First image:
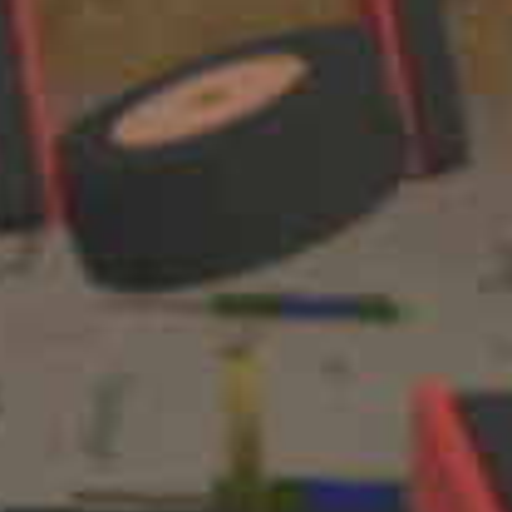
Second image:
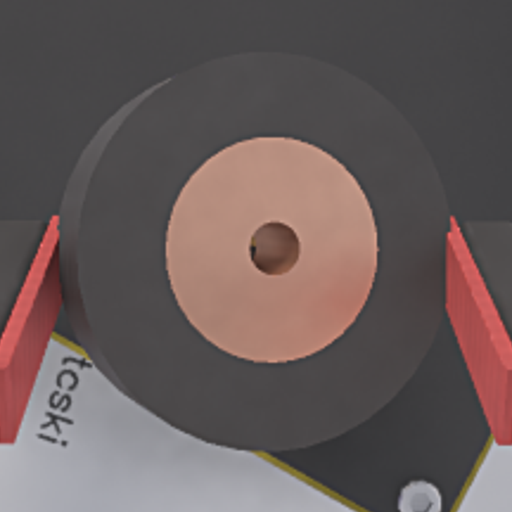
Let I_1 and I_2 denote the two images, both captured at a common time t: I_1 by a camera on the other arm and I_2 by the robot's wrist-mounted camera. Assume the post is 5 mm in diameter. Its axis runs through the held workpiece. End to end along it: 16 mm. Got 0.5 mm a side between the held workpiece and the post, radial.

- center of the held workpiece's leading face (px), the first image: (250, 213)
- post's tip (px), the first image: (237, 351)
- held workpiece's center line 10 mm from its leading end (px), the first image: (223, 141)
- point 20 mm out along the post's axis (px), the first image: (228, 196)
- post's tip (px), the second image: (259, 228)
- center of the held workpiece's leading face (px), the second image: (233, 246)
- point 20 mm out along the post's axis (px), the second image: (261, 227)
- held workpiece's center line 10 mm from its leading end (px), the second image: (258, 247)
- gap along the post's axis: 16.9 mm
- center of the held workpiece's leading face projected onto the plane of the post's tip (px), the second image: (234, 245)
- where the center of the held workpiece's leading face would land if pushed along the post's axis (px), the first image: (257, 343)
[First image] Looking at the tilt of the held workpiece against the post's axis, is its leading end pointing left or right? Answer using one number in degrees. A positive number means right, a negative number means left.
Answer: 17
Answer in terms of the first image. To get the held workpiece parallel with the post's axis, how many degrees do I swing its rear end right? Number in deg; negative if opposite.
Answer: 17
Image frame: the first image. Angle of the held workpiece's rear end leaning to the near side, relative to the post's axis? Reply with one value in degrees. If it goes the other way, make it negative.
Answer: 6
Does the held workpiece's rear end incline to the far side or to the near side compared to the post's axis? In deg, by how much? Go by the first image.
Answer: 6° to the near side
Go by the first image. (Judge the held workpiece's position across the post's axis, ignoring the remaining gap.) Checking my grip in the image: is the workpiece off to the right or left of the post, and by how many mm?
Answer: Right, 2.6 mm
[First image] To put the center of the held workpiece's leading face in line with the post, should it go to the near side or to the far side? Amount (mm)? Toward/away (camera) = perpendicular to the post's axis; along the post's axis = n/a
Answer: 3.3 mm to the near side
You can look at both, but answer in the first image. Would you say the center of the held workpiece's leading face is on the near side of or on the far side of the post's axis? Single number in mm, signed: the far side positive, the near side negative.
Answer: 3.3
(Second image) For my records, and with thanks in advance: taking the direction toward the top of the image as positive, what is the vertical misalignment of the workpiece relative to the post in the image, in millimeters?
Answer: -2.3 mm
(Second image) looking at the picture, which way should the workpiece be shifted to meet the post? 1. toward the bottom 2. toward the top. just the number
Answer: 2
